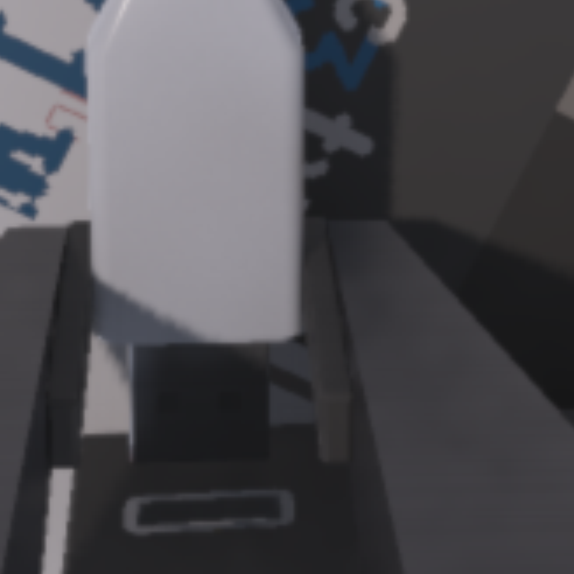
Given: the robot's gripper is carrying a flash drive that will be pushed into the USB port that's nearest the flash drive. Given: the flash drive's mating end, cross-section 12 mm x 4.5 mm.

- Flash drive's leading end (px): (200, 450)
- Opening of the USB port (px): (209, 511)
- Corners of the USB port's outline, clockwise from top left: (137, 502), (280, 494), (282, 520), (136, 528)
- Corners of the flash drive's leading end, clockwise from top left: (131, 440), (268, 437), (270, 461), (130, 464)
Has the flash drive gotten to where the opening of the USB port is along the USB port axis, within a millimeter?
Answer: No
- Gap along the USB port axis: 3.8 mm
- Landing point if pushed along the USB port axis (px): (202, 492)
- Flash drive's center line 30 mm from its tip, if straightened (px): (183, 117)
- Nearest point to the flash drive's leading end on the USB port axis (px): (207, 469)
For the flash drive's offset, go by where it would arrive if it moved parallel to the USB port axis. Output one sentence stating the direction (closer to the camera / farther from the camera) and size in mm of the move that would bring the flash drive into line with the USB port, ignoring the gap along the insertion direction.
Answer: Move it 3.7 mm closer to the camera.
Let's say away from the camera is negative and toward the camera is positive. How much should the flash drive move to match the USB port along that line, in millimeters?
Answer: +3.7 mm
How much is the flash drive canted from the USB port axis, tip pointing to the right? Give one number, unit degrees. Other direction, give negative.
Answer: -2
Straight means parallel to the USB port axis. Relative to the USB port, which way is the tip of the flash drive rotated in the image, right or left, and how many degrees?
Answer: Left, 2 degrees
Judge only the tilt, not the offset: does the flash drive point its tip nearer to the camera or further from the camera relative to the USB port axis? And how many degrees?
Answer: Further, 3°
